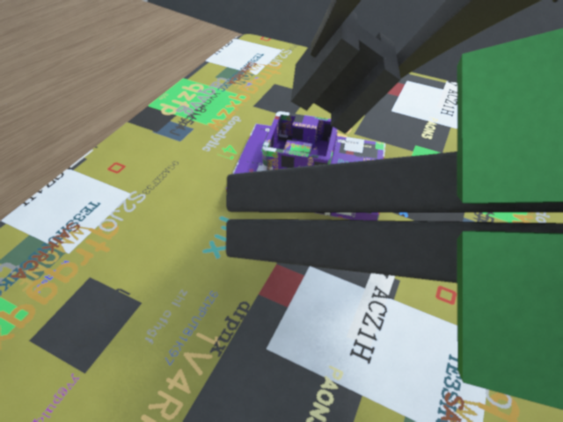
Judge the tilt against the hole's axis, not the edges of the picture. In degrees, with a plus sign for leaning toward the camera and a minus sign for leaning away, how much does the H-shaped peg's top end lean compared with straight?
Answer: +3°
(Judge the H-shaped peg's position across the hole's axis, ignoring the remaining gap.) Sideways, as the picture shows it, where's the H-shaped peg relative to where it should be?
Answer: Too far right
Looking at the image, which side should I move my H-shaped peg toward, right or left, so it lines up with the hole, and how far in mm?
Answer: Left, 9.5 mm
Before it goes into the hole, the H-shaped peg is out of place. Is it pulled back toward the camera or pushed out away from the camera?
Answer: Pulled back
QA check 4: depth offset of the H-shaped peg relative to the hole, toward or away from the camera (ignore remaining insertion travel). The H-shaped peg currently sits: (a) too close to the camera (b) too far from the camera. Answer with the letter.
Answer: a
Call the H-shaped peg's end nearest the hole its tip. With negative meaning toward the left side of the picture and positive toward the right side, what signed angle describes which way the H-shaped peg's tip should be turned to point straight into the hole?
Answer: +32°
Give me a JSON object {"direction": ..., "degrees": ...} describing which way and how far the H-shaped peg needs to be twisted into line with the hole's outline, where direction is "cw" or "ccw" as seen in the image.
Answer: {"direction": "cw", "degrees": 9}
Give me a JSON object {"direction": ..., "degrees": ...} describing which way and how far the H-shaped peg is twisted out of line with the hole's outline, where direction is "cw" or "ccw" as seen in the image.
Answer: {"direction": "ccw", "degrees": 9}
